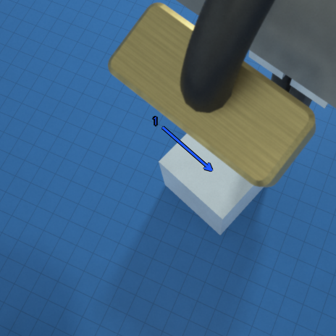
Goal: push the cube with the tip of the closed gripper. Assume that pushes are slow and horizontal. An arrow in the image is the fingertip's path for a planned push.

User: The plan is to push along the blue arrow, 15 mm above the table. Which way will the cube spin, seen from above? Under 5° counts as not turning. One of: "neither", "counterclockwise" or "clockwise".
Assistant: neither
